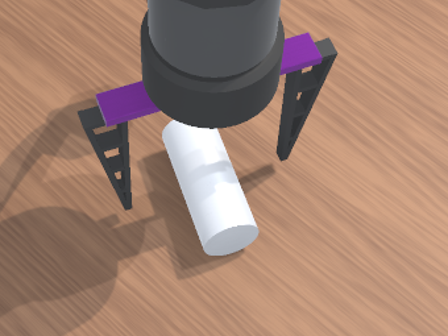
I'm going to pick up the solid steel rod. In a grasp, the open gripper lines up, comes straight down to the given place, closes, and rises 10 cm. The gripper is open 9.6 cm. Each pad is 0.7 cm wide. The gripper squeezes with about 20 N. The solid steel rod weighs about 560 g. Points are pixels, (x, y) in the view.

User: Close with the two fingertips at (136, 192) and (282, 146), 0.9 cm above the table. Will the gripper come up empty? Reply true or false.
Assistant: false
